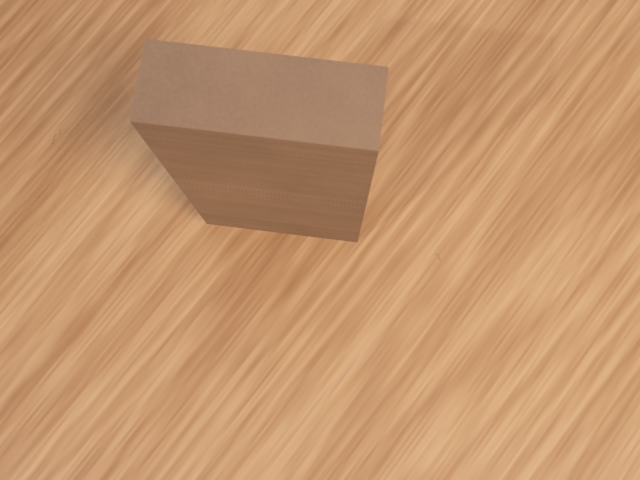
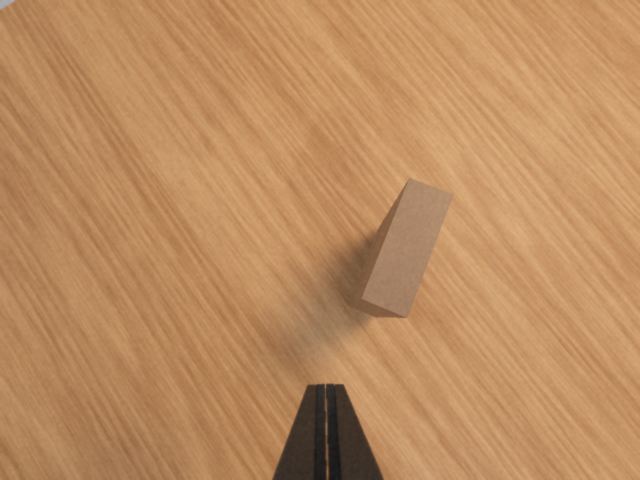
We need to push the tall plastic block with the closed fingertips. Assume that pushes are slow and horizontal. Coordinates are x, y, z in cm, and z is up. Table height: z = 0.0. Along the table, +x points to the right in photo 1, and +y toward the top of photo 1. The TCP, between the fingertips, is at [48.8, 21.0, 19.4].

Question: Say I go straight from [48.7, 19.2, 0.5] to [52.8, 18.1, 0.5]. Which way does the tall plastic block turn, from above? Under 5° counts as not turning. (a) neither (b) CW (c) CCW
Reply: c
